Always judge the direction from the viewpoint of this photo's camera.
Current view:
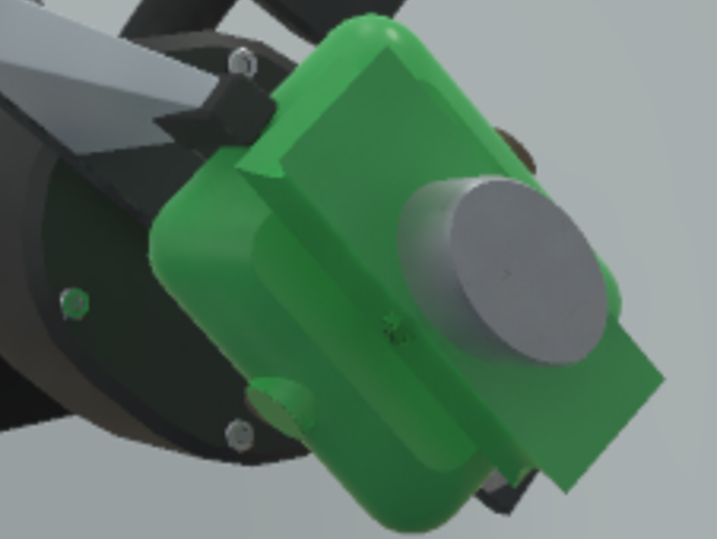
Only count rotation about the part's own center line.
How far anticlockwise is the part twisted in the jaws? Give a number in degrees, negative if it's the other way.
-10
